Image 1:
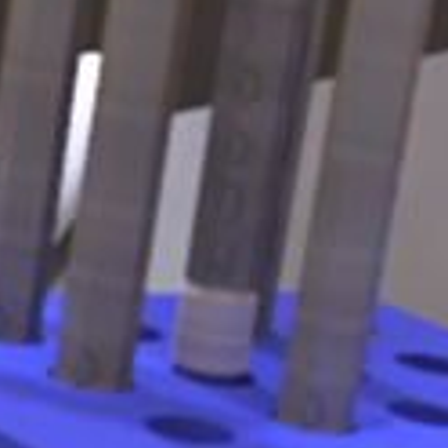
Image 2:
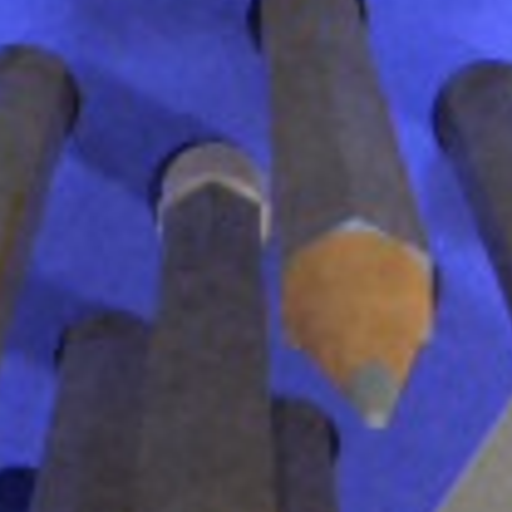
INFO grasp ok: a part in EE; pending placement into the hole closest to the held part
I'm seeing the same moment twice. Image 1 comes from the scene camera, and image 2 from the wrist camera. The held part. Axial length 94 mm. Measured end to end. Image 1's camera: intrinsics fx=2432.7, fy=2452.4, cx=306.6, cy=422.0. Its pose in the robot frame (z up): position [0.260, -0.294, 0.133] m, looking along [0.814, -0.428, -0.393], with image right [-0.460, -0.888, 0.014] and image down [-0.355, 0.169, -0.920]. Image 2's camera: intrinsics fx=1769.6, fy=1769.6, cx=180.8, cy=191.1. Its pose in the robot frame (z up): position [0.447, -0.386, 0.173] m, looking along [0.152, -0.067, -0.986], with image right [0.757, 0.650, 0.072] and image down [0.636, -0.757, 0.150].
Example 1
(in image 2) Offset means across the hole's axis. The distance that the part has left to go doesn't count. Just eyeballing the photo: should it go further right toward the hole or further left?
It should go further left.
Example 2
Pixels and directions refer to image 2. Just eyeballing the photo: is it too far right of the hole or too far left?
It's too far right.
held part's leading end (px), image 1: (206, 372)
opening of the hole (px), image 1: (214, 374)
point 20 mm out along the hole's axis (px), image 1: (247, 182)
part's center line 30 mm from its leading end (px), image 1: (255, 81)
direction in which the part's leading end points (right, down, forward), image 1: [-0.17, 0.95, 0.26]
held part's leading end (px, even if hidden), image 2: (214, 188)
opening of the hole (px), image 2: (205, 194)
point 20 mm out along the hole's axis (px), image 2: (201, 294)
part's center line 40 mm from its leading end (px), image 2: (208, 425)
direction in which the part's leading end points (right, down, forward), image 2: [0.03, -0.33, 0.94]
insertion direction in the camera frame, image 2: [0.03, -0.33, 0.94]
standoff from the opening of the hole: 0.1 mm
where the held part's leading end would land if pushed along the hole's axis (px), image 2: (214, 187)
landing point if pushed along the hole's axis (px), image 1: (206, 373)
